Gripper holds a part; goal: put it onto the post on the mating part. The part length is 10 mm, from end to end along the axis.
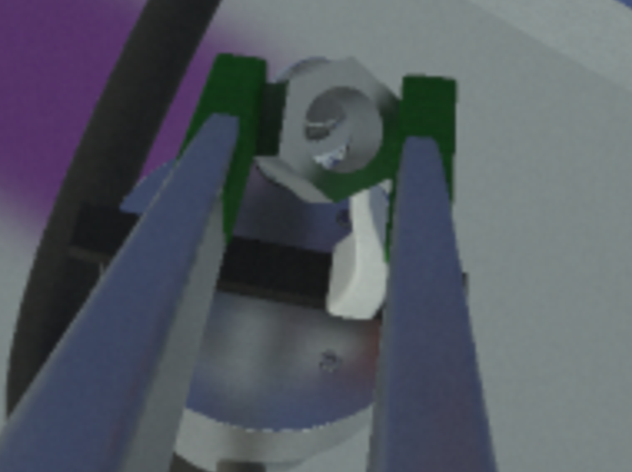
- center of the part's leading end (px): (314, 131)
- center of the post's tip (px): (317, 91)
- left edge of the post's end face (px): (282, 89)
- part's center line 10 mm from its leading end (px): (343, 129)
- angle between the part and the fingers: 53 degrees
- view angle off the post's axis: 11 degrees
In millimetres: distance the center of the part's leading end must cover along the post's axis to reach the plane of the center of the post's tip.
Hard to tell from nearly end-on: roughly 0 to 15 mm. A look from the side would help.
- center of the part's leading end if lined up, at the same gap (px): (321, 82)
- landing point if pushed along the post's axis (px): (310, 138)
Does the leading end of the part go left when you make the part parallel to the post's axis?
no
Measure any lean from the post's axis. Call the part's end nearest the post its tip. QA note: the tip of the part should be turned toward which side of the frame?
Right
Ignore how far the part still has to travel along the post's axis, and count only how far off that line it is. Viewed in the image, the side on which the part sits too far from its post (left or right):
Left
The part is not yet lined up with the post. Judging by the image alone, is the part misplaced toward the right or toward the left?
Toward the left
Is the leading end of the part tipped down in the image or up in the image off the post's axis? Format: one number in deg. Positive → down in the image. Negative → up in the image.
-4
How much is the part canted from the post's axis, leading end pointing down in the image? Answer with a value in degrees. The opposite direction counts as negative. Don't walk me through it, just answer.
-4
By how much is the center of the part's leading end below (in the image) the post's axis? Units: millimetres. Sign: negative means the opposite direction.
8
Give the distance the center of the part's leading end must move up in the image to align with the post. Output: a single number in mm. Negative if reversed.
8
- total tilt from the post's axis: 22 degrees
